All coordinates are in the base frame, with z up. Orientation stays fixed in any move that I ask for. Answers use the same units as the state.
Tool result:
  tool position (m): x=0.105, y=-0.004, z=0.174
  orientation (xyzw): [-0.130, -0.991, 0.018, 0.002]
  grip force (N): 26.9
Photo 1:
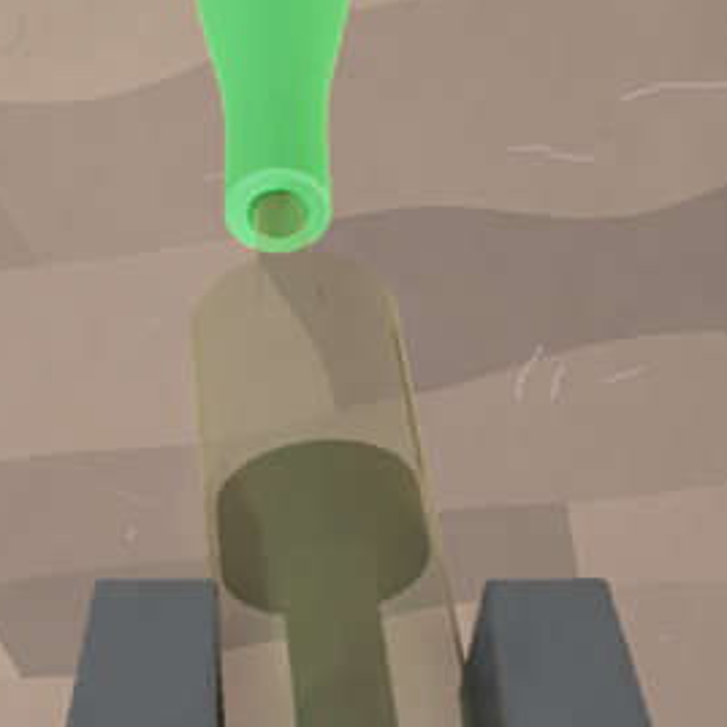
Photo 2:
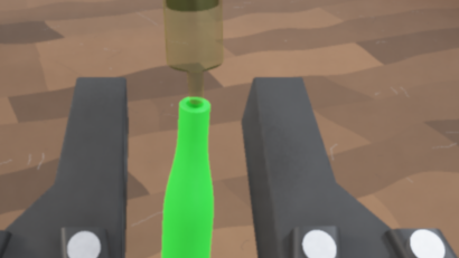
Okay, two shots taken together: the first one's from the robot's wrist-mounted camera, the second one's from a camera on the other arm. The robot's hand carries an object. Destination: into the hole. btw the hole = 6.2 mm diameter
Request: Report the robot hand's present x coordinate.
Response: 0.105
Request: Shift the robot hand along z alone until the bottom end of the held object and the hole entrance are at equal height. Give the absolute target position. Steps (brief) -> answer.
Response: Now at x=0.105, y=-0.004, z=0.174
Move by x=0.000, y=0.000, z=-0.002
x: 0.105 + 0.000 = 0.105
y: -0.004 + 0.000 = -0.004
z: 0.174 - 0.002 = 0.172
Answer: x=0.105, y=-0.004, z=0.172
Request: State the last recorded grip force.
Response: 26.9 N
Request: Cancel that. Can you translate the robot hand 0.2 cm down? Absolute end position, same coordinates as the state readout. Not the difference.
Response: x=0.105, y=-0.004, z=0.172
